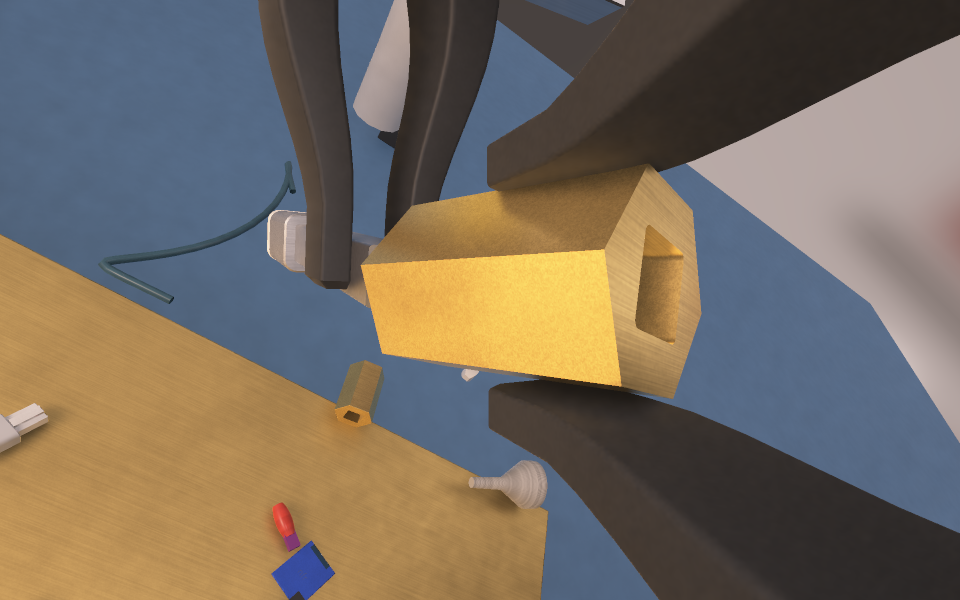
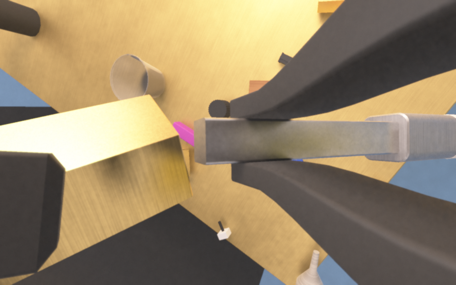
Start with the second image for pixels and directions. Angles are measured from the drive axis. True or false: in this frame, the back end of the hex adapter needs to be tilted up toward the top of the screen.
True
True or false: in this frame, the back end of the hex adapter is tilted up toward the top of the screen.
False
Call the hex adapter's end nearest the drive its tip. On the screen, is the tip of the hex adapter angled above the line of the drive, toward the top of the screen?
Yes
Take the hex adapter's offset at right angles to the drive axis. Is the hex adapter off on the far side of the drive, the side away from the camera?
Yes
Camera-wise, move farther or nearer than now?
Nearer
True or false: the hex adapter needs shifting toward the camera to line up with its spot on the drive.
True
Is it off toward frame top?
No
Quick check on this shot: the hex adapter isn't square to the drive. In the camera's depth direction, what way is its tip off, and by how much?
Away from the camera, 10°
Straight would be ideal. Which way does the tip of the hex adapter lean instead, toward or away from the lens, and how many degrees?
Away from the lens, 10°
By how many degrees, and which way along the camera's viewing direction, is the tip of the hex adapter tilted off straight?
10° away from the camera
